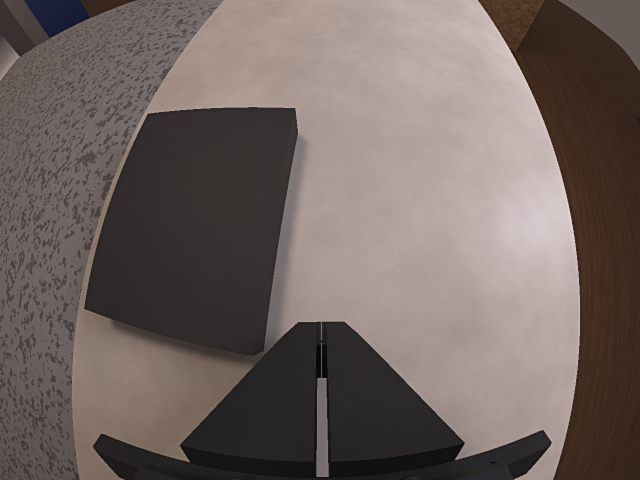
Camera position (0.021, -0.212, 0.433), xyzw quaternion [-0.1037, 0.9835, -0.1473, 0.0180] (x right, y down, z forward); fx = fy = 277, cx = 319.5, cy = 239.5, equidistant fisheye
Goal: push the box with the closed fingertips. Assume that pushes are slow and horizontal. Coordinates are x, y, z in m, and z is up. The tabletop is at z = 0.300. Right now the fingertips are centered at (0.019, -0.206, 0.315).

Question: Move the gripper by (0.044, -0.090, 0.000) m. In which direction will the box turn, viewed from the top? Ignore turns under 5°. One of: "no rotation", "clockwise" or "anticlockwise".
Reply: anticlockwise

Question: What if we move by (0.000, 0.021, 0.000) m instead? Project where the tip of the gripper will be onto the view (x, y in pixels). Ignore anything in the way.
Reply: (311, 384)

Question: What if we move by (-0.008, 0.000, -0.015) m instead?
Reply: (338, 340)

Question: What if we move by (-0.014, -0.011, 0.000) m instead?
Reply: (360, 320)

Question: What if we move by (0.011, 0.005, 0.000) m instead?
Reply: (292, 345)
